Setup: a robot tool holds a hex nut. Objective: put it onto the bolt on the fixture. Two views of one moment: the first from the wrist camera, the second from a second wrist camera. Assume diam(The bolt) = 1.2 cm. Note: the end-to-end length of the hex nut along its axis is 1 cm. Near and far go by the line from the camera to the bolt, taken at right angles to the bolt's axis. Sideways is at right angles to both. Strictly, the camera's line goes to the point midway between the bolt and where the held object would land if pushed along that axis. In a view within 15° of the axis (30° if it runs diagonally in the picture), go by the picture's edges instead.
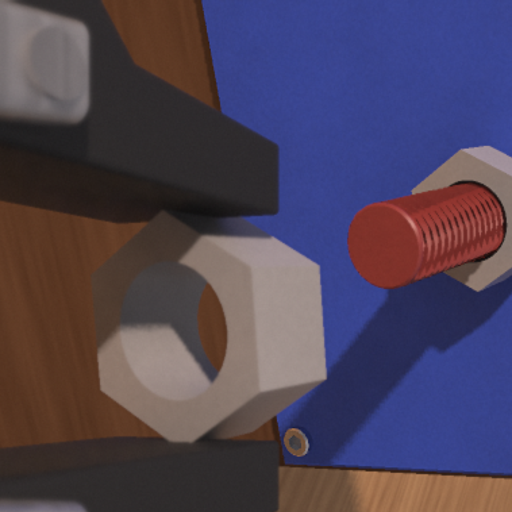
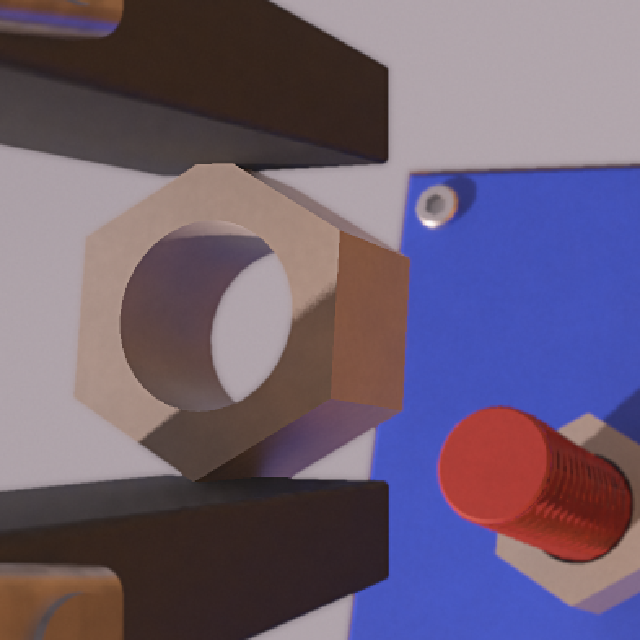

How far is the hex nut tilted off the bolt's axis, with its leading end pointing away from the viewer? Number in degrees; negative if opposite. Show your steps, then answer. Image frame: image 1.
If it were straight, the hex nut would be seen about 42° from end-on
It's seen about 40° from end-on
Its rear end leans 42 - 40 = 2° toward the viewer, so its leading end points away from the viewer
So: 2
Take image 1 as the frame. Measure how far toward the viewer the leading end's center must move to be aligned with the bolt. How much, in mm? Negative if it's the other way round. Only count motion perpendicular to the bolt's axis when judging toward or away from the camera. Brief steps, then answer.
Image 1: leading end at (246, 324), bolt at (382, 246)
Image 2: leading end at (289, 335), bolt at (492, 463)
Let g be the gap along the axis, d the offset away from image 1's camera, and s the offset downward in image 1
s ≈ 3.7 mm
In image 1 it looks 15.5 mm out along the axis: 0.55 g + 0.84 d - 0.02 s = 15.5
In image 2 it looks 17.6 mm out along the axis: 0.43 g - 0.73 d + 0.53 s = 17.6
Solving: g = 32.1 mm, d = -2.5 mm
So: -2.5
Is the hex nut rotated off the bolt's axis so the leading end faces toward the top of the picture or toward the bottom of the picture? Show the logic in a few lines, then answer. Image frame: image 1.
Leading end at (246, 324)
10 mm back along its center line: (173, 331)
If it were straight, that would be at (175, 348)
The difference has a component of 16.8 px toward the top of the picture
At about 10.91 px/mm, that's 16.8 / 10.91 = 1.5 mm
Its rear end leans asin(1.5 / 10) = 9° that way, so its leading end points toward the bottom of the picture
So: Down
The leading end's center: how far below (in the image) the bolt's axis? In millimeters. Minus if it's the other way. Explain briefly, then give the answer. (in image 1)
Leading end at (246, 324), bolt at (382, 246)
Gap along the axis ≈ 32.0 mm
Pushed straight on, it lands at (406, 269)
Its miss has a component of 28.4 px toward the bottom of the picture
Scale that way ≈ 7.65 px/mm
Offset = 28.4 / 7.65 = 3.7 mm
So: 3.7
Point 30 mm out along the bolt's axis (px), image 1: (230, 291)
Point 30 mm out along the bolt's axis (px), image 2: (335, 383)
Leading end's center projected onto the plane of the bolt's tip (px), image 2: (465, 431)
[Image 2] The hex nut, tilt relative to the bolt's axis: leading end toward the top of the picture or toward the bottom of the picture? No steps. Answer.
Up
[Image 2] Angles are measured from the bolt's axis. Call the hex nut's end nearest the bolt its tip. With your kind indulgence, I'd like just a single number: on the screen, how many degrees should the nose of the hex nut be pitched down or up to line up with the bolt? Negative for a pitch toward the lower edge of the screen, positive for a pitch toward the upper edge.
-8°
